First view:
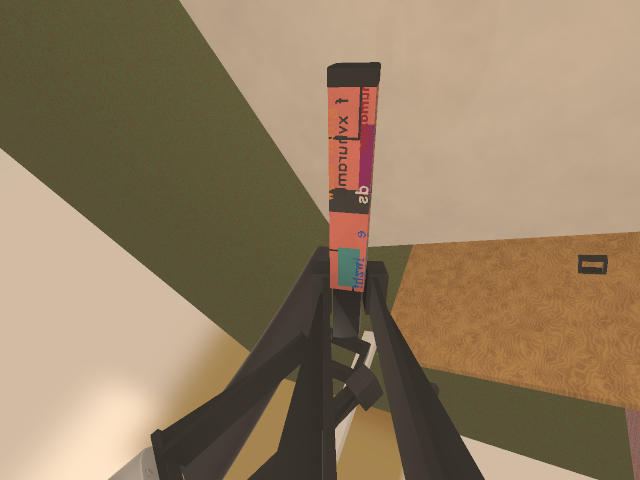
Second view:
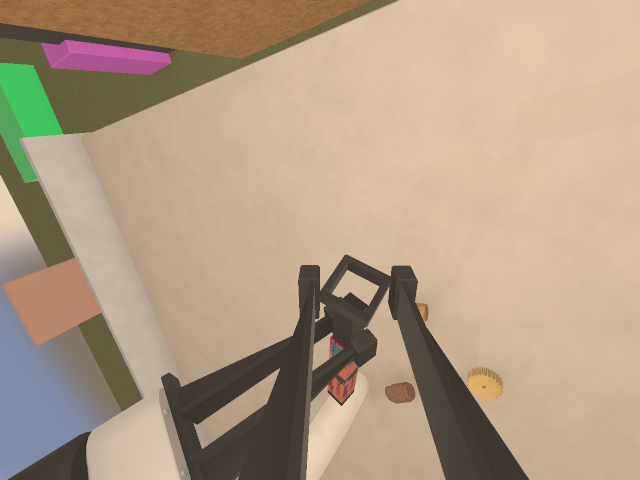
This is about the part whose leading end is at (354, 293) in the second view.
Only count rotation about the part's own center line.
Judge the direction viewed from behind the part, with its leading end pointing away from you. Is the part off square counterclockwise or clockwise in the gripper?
Clockwise

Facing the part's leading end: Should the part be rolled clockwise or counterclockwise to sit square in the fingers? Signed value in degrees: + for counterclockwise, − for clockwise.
-31

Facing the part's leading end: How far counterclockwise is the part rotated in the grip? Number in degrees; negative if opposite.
31

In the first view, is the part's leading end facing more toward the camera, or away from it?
Toward

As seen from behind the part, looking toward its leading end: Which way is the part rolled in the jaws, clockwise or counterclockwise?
Clockwise
